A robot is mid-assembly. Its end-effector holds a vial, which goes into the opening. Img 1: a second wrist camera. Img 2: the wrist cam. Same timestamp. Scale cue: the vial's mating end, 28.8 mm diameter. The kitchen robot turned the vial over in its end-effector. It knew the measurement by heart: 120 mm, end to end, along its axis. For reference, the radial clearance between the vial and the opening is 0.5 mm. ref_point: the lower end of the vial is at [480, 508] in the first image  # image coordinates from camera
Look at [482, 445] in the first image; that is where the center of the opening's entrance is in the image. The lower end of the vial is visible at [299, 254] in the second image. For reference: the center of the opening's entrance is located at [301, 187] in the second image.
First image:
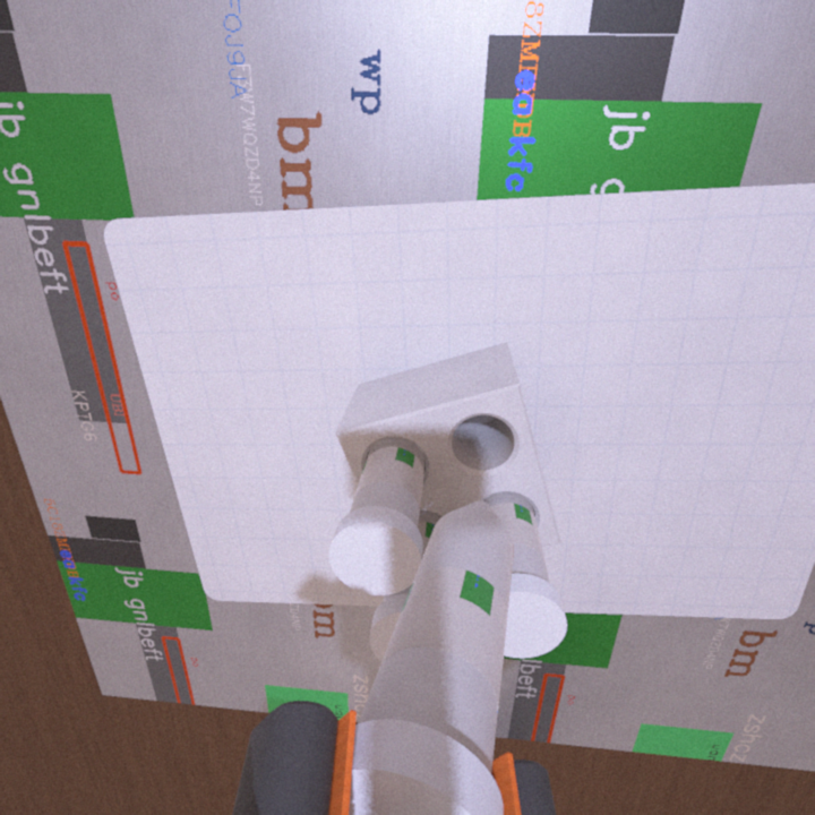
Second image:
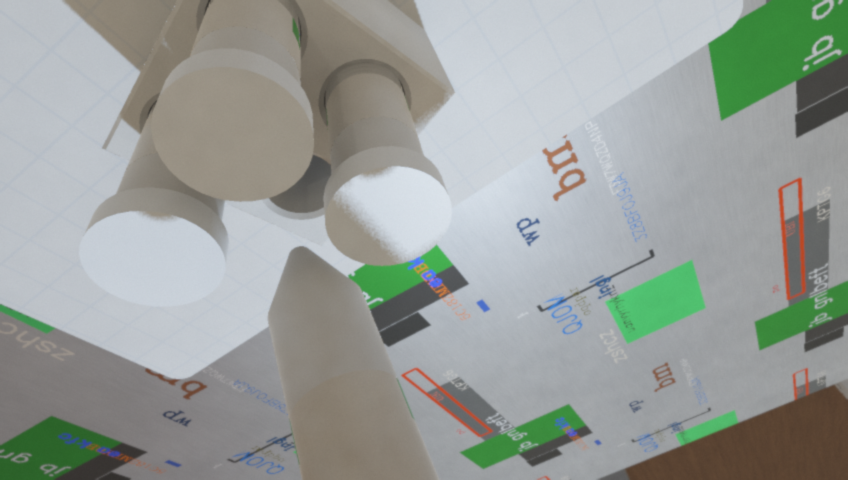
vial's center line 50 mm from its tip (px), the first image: [461, 589]
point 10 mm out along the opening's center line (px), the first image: [483, 455]
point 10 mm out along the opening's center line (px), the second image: [301, 202]
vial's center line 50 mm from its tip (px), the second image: [337, 376]
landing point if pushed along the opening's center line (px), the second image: [299, 177]
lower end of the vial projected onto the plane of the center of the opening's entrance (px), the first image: [477, 452]

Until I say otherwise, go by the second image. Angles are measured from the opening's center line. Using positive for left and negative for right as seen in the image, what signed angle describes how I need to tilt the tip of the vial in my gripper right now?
-11.1°

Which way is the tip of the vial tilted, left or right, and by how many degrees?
Left, 11.1 degrees

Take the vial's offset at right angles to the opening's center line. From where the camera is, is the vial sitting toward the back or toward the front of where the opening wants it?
front

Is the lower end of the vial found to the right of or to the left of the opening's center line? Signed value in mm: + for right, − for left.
-1

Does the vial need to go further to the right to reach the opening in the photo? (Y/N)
Y
